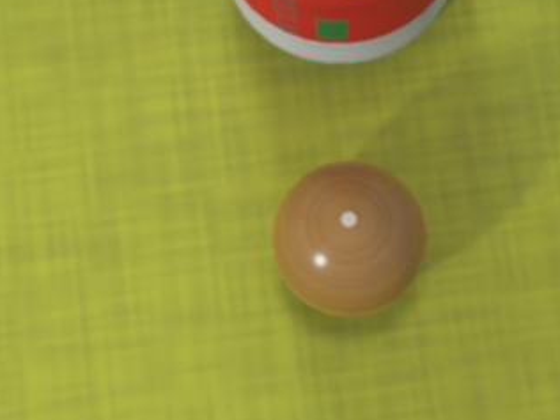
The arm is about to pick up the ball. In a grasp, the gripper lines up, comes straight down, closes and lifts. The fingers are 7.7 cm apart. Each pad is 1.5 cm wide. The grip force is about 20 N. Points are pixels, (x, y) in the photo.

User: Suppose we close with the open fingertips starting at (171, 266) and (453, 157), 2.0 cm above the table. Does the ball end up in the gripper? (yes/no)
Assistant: yes
